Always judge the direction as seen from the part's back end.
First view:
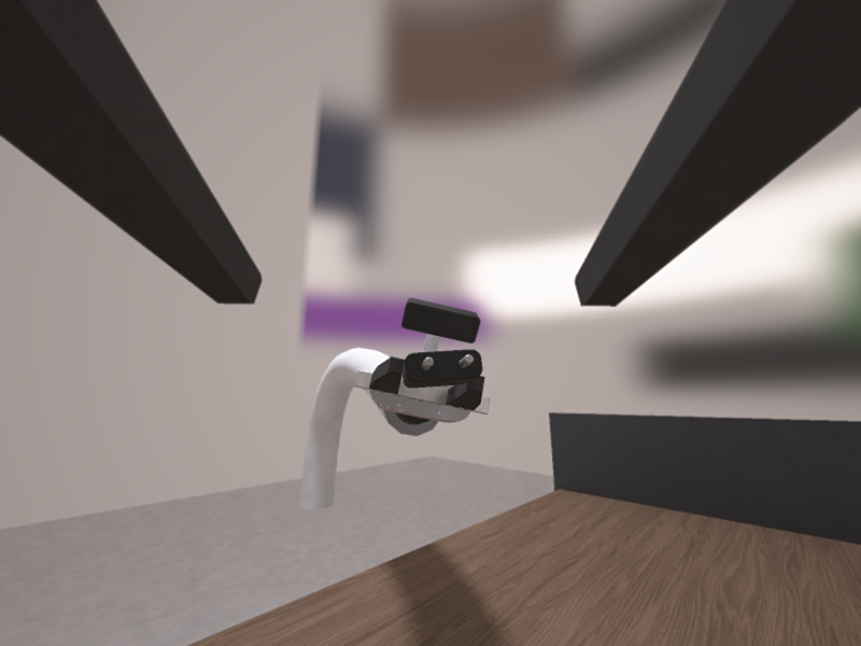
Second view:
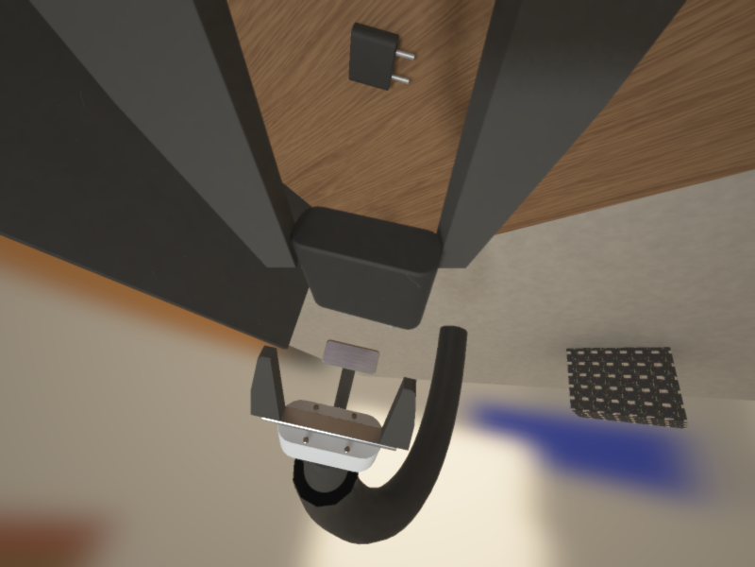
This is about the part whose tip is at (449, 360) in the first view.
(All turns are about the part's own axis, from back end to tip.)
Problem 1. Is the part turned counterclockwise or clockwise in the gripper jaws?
Clockwise
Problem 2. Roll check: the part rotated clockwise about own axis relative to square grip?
Yes
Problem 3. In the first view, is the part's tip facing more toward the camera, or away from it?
Toward
